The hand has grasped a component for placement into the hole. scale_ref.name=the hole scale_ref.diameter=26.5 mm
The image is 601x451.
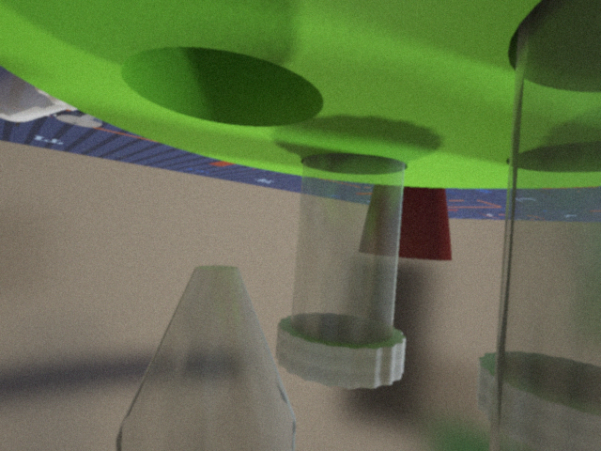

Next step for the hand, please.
Swing the component's rear end 3° to the left, pivoting on its leading end. Shift the component 4.2 mm toward the viewer. Then push it straight in.

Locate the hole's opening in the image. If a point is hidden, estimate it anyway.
[227, 97]

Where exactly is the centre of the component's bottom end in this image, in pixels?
[217, 267]

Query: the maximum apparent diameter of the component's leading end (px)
43 px

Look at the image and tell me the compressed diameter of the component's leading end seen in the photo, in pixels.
5 px

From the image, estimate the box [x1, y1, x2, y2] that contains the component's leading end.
[195, 265, 238, 270]

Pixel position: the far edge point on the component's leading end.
[217, 265]

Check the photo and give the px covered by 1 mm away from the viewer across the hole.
2.6

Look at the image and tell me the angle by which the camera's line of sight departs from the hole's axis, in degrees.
71°

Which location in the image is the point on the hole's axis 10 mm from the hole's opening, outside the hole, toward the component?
[221, 169]

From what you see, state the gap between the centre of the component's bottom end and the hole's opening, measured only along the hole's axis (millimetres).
23.9 mm

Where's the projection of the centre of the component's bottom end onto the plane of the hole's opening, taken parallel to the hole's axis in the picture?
[230, 107]
